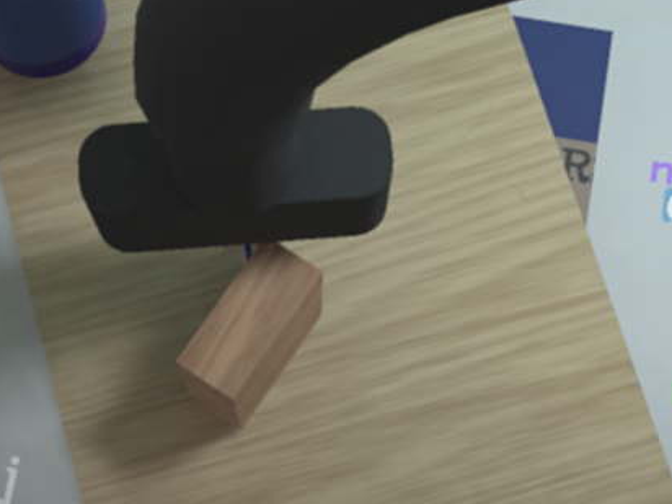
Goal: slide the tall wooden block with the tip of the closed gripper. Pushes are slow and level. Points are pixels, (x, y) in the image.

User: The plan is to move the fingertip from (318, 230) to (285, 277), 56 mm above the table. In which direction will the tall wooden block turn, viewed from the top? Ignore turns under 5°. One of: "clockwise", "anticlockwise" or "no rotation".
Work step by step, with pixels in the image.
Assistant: In the image, it goes mostly down.
The center of mass is at (253, 336). Projected to the push's height, it's at (251, 325).
The push's line passes through the center of mass.
Pushing down, through the center of mass, slides it with almost no turn.
Answer: no rotation
